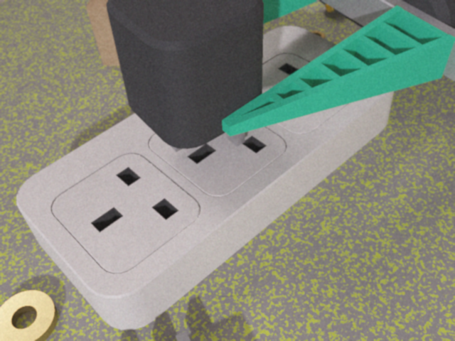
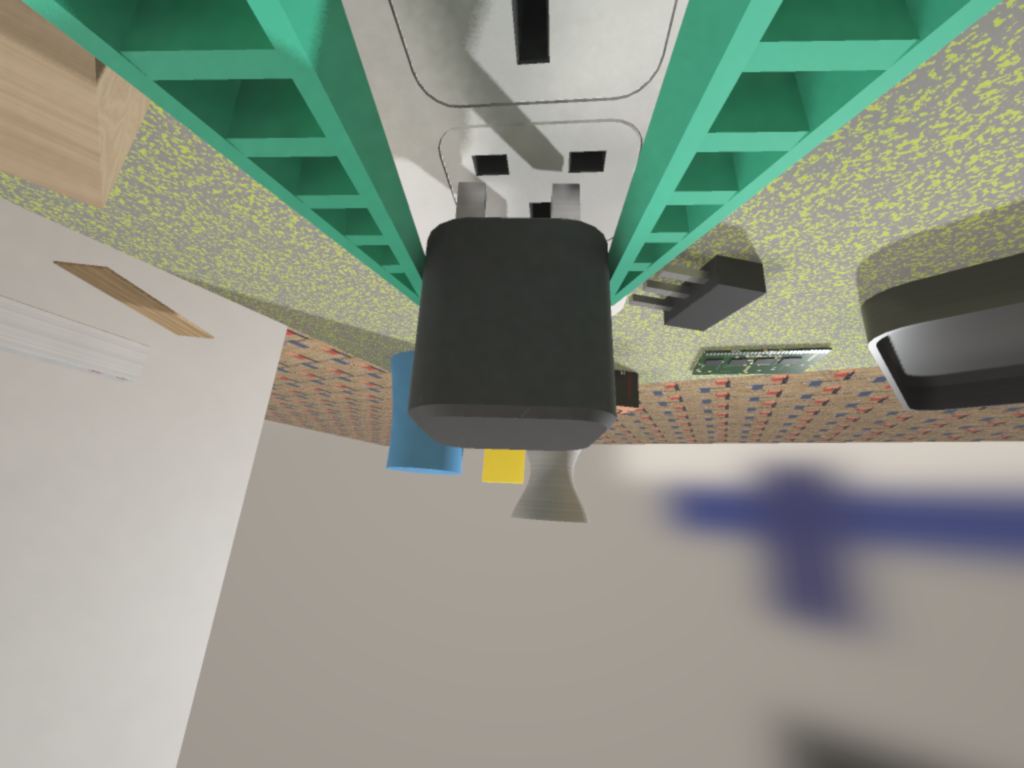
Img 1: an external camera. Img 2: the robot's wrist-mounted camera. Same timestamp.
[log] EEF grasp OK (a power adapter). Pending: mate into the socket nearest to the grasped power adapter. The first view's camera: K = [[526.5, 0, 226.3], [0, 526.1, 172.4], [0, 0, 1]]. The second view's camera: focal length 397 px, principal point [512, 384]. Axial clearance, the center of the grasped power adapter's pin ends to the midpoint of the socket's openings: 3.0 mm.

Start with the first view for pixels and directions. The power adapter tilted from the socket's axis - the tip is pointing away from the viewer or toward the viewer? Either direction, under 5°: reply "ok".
ok

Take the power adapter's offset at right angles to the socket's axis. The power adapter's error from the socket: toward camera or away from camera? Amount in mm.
Away from camera, 2.1 mm.

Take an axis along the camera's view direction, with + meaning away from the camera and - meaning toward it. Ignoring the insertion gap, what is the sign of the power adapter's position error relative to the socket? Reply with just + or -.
+

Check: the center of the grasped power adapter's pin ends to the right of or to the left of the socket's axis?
Left

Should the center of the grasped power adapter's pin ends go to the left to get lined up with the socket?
No

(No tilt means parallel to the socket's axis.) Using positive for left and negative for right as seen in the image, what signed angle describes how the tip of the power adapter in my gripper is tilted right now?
2°

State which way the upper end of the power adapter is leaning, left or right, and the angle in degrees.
Right, 2 degrees

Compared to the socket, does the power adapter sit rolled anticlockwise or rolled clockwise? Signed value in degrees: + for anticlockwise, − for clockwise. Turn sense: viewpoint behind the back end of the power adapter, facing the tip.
-5

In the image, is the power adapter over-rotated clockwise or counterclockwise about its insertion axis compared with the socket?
clockwise

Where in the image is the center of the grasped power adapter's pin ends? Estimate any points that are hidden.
[198, 136]

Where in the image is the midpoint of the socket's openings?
[216, 143]

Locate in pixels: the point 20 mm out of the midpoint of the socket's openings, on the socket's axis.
[211, 103]

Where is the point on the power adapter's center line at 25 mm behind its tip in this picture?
[193, 85]

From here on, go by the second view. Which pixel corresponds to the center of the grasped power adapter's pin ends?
[518, 216]

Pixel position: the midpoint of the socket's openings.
[539, 194]

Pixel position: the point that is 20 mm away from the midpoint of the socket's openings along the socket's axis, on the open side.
[535, 263]

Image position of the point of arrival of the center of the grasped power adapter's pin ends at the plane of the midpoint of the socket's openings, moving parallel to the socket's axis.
[519, 206]

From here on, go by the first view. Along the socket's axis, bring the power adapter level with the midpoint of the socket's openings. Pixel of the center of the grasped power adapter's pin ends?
[199, 141]
